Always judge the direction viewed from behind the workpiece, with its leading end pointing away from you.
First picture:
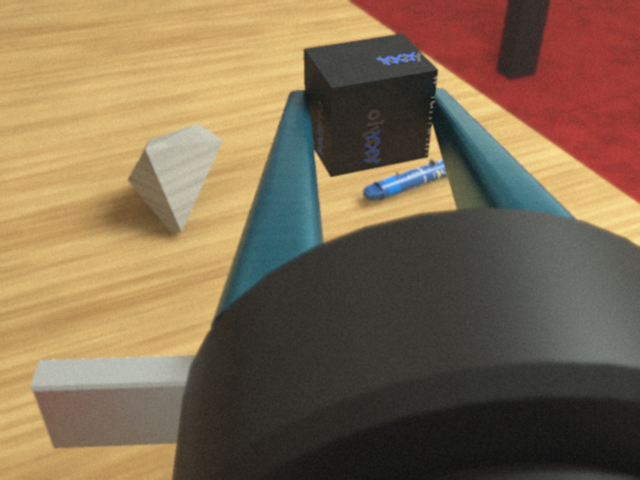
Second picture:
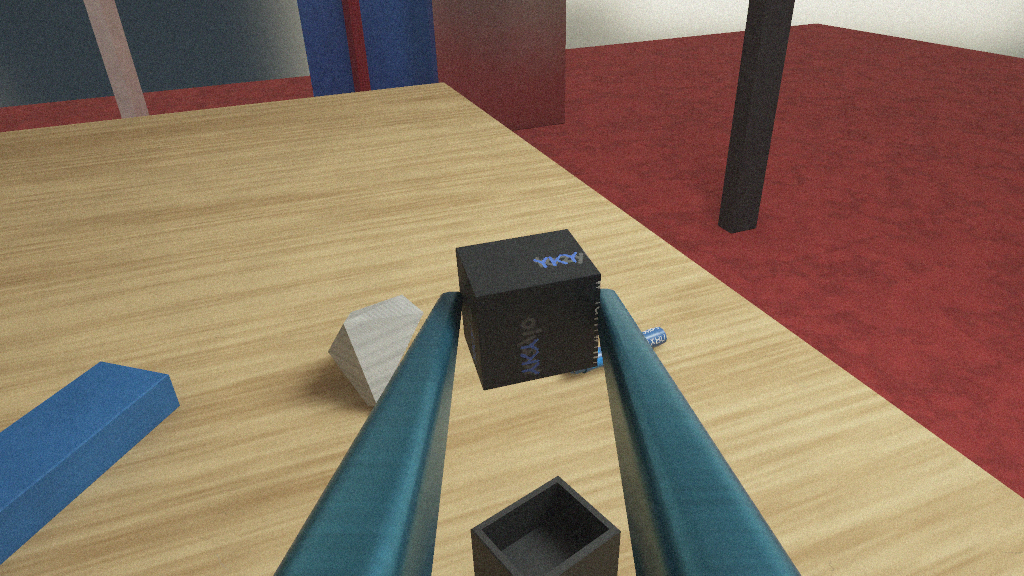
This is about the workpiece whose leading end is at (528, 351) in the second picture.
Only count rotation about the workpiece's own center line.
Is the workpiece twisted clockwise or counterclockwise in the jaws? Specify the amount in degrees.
16° counterclockwise
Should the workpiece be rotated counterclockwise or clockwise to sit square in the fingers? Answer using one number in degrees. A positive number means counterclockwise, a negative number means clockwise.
-16
